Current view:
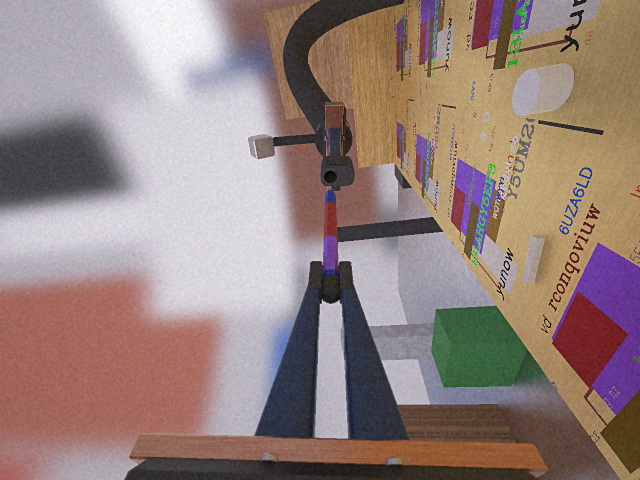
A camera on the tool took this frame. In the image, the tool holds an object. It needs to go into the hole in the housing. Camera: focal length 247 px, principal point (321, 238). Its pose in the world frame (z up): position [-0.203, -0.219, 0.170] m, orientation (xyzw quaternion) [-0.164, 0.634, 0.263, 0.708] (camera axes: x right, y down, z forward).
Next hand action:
It's lined up and straight, so guide it straight in.
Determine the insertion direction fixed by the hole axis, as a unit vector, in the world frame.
[1.00, 0.00, 0.03]
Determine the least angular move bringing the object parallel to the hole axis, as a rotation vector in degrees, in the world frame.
[0, 0, 0]
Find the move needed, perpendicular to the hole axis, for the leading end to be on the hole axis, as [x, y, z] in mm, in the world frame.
[0.0, 0.9, 0.2]
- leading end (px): (330, 186)
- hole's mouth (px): (330, 176)
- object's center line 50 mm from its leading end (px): (330, 211)
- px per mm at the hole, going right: 0.9
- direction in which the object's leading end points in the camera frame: [0.03, -0.58, 0.82]
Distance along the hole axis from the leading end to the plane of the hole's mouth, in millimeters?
Hard to tell at this size: about 15 to 43 mm. A closer look would settle it.
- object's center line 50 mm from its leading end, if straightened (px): (330, 211)
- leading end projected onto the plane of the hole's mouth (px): (330, 176)
